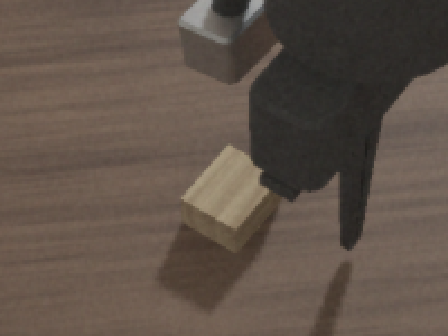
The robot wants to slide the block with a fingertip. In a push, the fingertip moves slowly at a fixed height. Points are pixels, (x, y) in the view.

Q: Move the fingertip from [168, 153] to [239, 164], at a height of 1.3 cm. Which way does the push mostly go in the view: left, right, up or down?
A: right

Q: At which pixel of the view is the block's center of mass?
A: [232, 198]

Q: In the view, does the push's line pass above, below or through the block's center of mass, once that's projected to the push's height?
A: Above it

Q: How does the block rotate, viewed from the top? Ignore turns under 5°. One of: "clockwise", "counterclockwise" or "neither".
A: clockwise
